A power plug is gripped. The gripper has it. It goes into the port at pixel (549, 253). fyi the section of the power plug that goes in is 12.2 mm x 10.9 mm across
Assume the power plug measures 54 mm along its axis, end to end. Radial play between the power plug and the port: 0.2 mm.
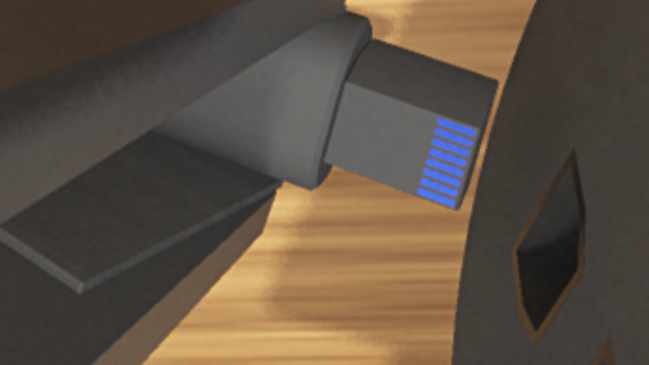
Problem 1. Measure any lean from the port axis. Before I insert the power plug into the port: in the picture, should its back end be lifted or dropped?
Dropped
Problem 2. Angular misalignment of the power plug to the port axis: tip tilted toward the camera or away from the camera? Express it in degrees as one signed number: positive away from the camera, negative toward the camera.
-20
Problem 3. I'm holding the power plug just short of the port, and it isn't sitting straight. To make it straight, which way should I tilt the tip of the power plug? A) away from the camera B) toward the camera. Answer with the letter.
A
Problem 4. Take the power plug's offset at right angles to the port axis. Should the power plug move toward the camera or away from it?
toward
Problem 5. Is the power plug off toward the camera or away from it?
away
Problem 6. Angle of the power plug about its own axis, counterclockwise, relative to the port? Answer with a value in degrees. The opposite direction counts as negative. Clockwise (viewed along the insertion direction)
20
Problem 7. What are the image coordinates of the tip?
[476, 152]
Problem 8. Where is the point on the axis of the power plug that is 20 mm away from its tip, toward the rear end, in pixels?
[289, 85]
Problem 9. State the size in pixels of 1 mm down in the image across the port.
11.1
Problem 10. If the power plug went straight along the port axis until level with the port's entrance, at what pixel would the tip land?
[537, 170]
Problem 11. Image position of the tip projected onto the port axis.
[485, 233]
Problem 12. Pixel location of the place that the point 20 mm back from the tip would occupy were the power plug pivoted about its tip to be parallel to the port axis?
[286, 94]
